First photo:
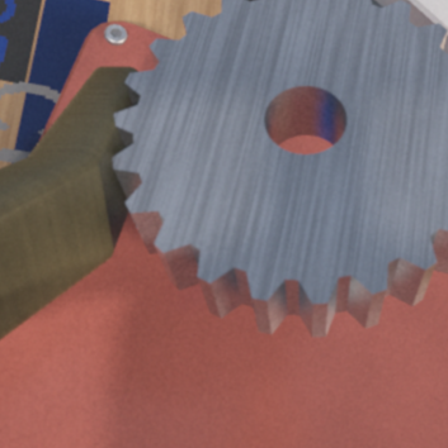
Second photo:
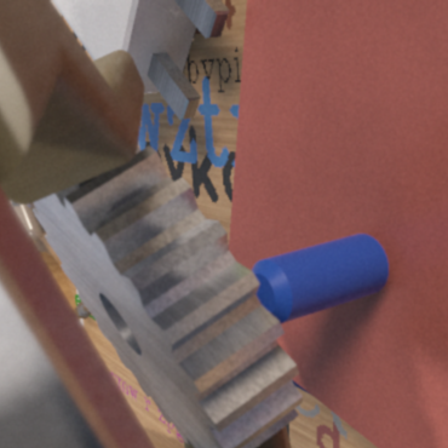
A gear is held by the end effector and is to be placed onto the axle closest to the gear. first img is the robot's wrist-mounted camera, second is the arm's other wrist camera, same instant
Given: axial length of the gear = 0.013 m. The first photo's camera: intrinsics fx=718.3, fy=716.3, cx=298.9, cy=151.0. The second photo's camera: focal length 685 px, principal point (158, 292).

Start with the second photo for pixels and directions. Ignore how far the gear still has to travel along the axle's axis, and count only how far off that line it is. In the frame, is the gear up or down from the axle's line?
It's up from the line in the frame.
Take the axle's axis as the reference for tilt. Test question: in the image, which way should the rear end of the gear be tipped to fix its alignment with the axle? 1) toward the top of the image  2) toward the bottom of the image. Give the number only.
1
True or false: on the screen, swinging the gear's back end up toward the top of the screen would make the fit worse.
False
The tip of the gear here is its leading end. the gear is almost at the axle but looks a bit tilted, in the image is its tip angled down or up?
its tip is angled up.
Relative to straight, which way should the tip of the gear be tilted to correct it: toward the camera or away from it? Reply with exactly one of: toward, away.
away
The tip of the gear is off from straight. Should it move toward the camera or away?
away
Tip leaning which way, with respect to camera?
Toward the camera.
